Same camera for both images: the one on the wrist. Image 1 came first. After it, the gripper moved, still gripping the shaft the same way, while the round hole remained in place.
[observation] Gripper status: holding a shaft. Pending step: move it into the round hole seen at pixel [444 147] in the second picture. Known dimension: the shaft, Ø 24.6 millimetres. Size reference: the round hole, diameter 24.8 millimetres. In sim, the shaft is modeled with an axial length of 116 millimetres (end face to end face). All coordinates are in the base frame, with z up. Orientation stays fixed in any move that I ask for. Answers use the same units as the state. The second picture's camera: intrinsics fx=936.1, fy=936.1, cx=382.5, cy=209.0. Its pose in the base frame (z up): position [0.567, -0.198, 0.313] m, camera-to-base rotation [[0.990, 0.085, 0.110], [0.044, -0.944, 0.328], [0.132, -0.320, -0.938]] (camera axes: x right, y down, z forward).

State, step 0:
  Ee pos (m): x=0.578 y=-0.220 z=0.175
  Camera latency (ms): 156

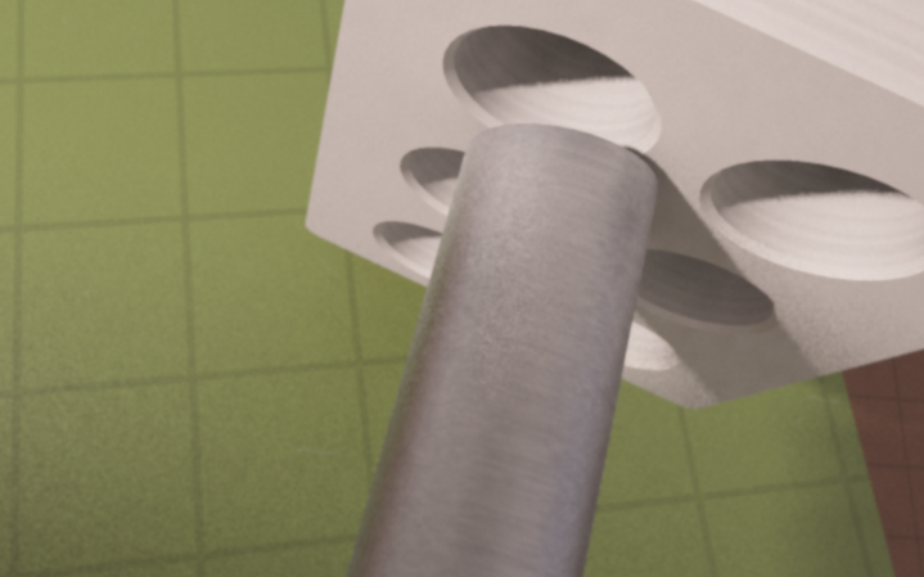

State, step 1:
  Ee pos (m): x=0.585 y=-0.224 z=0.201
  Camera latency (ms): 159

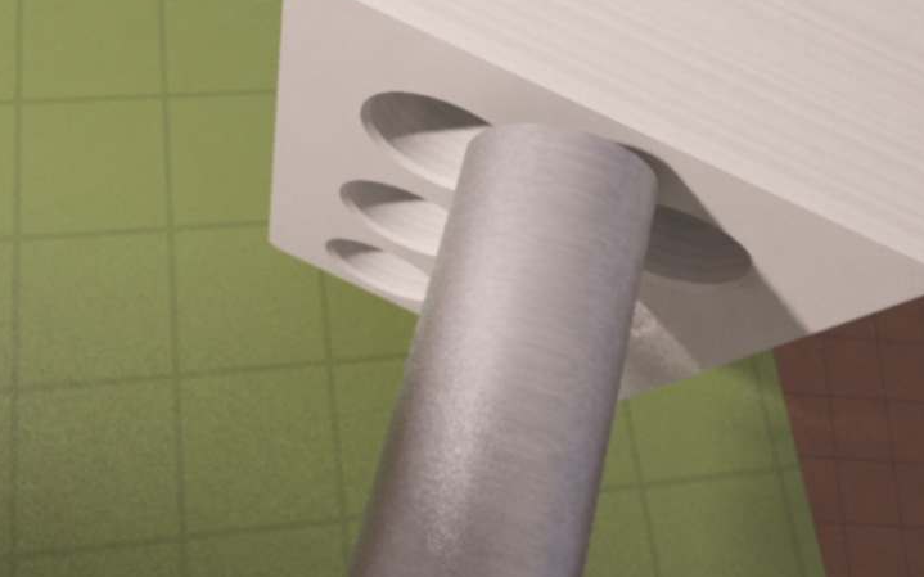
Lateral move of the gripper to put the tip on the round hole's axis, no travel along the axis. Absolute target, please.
x=0.572 y=-0.219 z=0.185
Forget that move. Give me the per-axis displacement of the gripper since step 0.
x=0.007 y=-0.004 z=0.026
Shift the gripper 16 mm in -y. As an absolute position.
x=0.585 y=-0.240 z=0.201
